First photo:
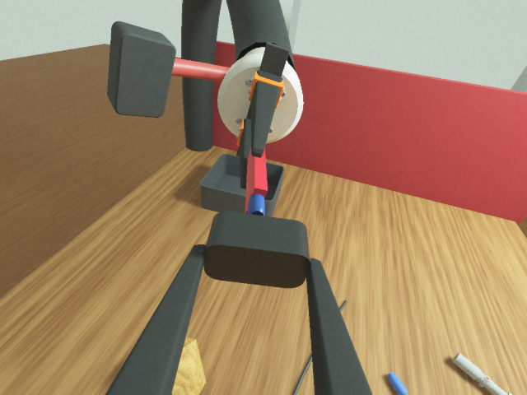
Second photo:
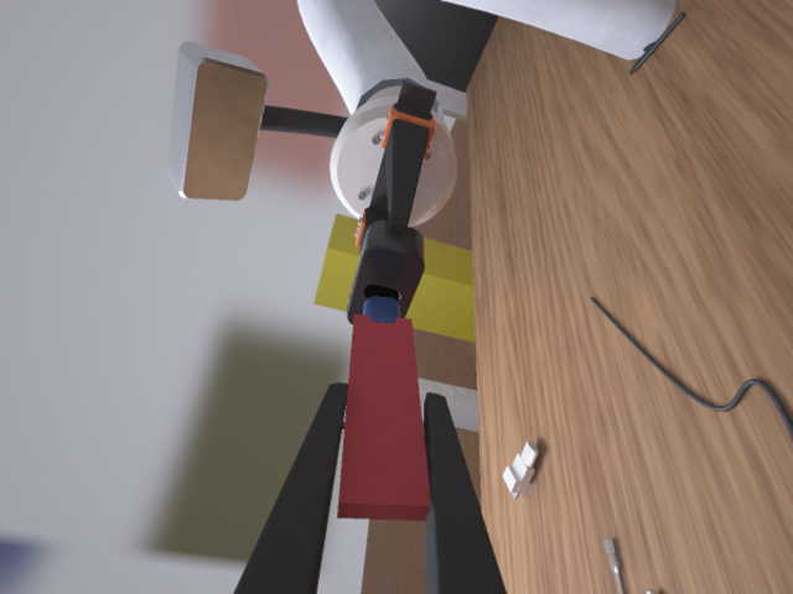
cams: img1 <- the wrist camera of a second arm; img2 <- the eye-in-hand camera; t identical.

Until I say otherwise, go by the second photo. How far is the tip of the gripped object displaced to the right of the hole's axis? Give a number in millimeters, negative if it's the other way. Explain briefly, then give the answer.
Tip at (381, 303), hole at (382, 294)
Gap along the axis ≈ 7.3 mm
Pushed straight in, it lands at (383, 290)
Its miss has a component of 0.7 px to the right
Scale that way ≈ 2.78 px/mm
Offset = 0.7 / 2.78 = 0.3 mm
Final answer: 0.3
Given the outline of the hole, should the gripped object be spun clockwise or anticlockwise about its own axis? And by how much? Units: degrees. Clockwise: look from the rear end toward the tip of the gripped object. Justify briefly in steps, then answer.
Across its tip, its midline runs from (366, 302) to (396, 304)
Matched to the hole, that would run from (367, 300) to (396, 306)
So it's rolled about 9° anticlockwise
Final answer: Clockwise, 9 degrees
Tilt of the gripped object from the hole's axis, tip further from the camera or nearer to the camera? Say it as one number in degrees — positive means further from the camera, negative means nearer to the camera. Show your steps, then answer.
If it were straight, the gripped object would be seen about 40° from end-on
It's seen about 37° from end-on
Its rear end leans 40 - 37 = 3° nearer to the camera, so its tip points further from the camera
Final answer: 3
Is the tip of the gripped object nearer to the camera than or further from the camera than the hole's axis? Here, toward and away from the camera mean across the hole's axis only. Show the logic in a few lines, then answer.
The second photo: tip at (381, 303), hole at (382, 294)
The first photo: tip at (255, 219), hole at (259, 232)
Let g be the gap along the axis, d the offset away from the second photo's camera, and s the offset to the right in the second photo
s ≈ 0.2 mm
In the second photo it looks 3.0 mm out along the axis: 0.62 g + 0.78 d = 3.0
In the first photo it looks 5.6 mm out along the axis: 0.74 g - 0.17 d - 0.66 s = 5.6
Solving: g = 7.3 mm, d = -2.0 mm
Final answer: Nearer
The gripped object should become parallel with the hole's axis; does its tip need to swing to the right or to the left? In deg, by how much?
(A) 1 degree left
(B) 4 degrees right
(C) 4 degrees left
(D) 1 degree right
B
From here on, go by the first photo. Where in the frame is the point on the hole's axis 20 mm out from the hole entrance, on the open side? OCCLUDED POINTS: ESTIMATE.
(261, 201)
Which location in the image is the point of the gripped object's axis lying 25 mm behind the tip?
(255, 187)
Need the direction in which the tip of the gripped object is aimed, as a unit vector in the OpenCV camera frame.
[0.01, 0.59, -0.80]
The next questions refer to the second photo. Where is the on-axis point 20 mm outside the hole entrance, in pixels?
(378, 333)
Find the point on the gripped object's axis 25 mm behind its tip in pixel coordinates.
(382, 354)
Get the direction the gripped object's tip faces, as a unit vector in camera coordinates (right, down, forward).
[-0.02, -0.58, 0.81]
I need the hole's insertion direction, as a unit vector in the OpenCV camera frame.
[0.05, -0.62, 0.79]
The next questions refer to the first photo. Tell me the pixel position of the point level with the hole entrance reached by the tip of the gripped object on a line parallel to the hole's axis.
(254, 231)
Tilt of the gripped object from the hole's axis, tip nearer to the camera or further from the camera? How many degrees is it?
Nearer, 3 degrees
